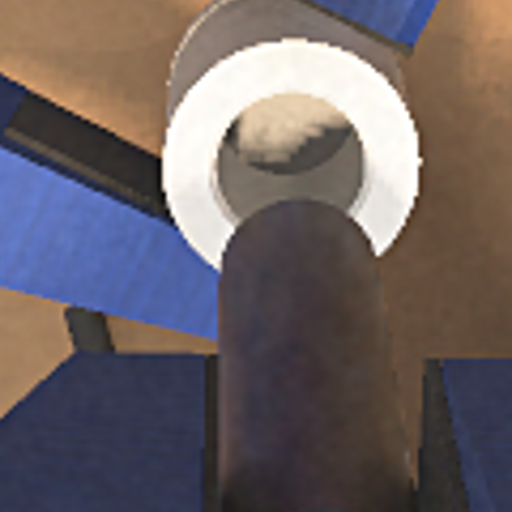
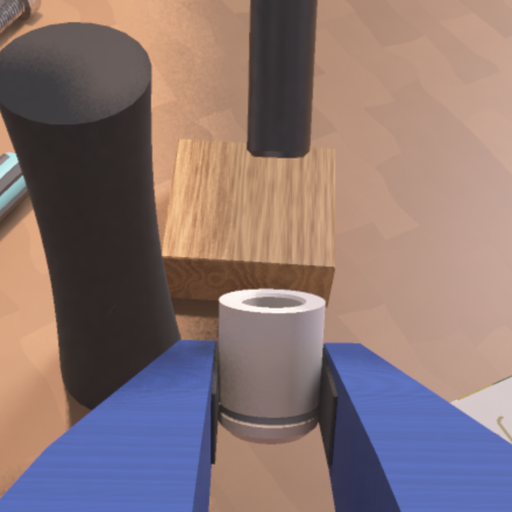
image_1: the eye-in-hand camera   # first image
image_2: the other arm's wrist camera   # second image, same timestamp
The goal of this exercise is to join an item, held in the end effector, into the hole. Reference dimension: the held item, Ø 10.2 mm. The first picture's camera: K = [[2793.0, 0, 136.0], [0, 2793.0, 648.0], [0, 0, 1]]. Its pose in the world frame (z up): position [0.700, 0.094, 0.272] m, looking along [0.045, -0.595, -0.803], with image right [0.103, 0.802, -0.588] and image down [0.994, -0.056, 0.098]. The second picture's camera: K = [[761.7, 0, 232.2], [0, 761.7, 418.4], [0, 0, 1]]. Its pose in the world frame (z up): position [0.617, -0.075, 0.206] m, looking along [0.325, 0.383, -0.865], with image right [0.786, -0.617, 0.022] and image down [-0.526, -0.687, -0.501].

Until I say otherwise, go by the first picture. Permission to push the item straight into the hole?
Yes. It's lined up and straight, so guide it straight in.
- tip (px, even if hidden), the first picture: [298, 271]
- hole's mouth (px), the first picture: [291, 168]
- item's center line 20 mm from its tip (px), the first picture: [306, 378]
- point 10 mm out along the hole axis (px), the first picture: [294, 208]
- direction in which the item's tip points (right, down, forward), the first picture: [0.03, -0.43, 0.90]
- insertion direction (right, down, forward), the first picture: [0.03, -0.43, 0.90]
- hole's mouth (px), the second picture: [272, 300]
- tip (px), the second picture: [278, 156]
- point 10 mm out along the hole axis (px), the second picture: [274, 241]
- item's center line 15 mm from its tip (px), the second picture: [281, 54]
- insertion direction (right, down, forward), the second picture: [-0.02, 0.93, 0.37]
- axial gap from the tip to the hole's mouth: 24 mm
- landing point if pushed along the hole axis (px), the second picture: [273, 300]
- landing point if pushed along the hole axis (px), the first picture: [290, 170]
